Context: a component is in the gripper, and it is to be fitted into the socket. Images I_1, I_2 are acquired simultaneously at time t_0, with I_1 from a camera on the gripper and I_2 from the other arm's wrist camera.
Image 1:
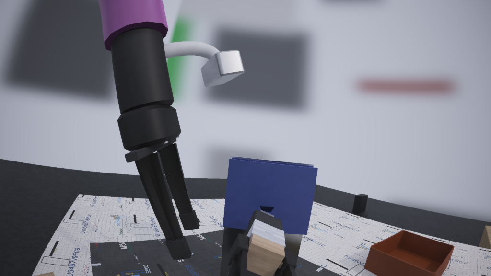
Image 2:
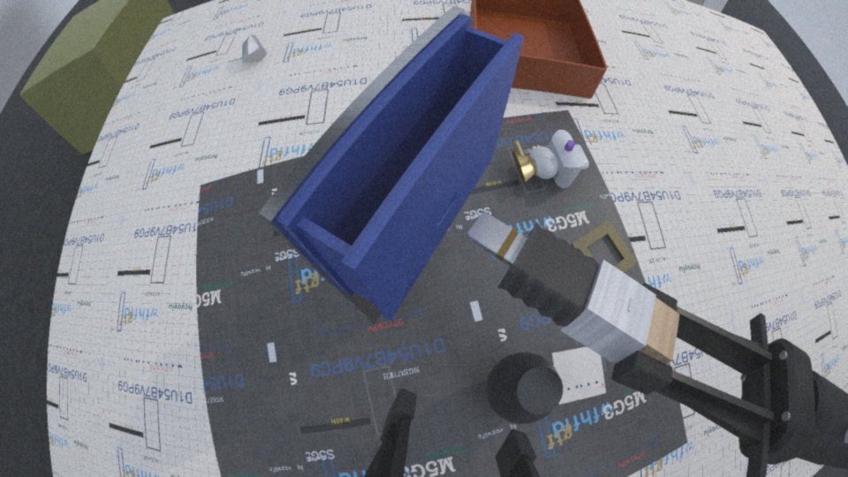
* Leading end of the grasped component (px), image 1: x=266, y=215
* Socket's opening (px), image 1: x=266, y=209
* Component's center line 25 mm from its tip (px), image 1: x=265, y=223
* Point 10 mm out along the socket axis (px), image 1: x=266, y=212
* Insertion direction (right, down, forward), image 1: [0.07, 0.02, 1.00]
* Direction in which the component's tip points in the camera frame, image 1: [0.13, 0.03, 0.99]
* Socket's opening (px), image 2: x=447, y=209
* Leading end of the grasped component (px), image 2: x=473, y=226
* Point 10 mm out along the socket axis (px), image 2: x=469, y=221
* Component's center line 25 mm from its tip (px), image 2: x=526, y=259
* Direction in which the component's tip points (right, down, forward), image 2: [-0.83, -0.52, 0.20]
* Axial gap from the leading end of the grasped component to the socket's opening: 12.3 mm
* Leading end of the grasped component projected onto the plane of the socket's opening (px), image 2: x=446, y=212
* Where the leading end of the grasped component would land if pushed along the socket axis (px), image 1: x=266, y=211
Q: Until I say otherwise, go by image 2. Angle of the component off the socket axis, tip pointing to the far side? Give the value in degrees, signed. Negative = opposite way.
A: 1
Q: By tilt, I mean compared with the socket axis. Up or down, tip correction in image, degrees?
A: Down 3°
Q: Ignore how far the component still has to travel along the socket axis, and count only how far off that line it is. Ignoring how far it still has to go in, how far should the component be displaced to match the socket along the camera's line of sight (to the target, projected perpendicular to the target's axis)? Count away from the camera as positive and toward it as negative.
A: -2.0 mm
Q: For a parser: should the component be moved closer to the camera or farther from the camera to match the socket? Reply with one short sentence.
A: It should be moved closer to the camera.
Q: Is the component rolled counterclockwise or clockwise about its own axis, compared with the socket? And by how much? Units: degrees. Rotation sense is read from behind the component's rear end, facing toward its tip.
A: 18° clockwise
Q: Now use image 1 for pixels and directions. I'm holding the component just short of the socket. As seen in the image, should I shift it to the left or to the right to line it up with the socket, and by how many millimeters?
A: To the right, 0.7 mm
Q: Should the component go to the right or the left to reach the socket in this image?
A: The right
